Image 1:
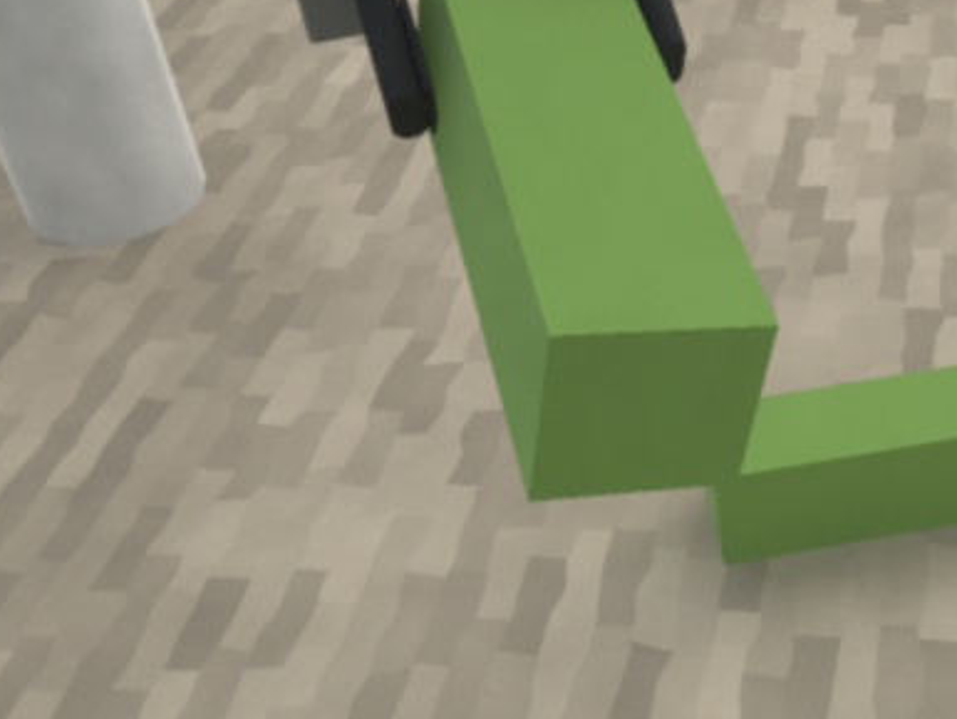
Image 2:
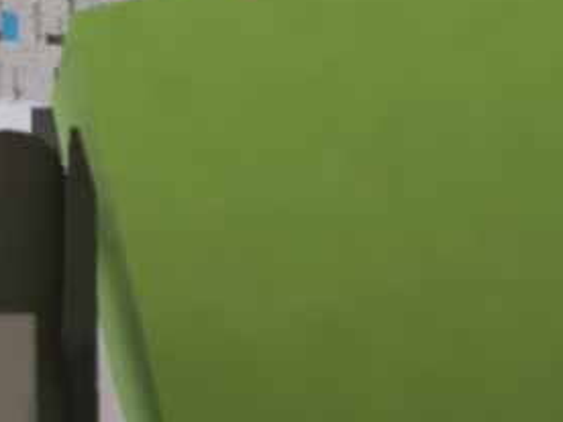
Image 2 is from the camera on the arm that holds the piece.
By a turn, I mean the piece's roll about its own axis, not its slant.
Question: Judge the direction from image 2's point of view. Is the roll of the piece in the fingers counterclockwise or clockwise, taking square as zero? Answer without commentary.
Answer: counterclockwise
